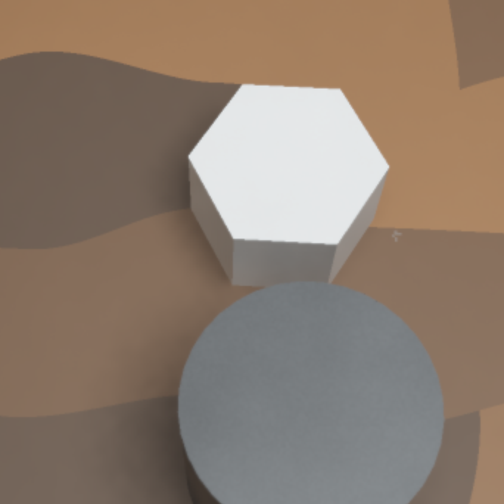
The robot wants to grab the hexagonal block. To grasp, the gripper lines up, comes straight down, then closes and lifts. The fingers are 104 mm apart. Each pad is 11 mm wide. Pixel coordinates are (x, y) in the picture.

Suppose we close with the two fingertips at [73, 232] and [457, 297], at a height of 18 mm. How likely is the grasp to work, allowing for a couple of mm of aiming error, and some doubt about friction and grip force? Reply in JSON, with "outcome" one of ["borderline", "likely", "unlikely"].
{"outcome": "borderline"}
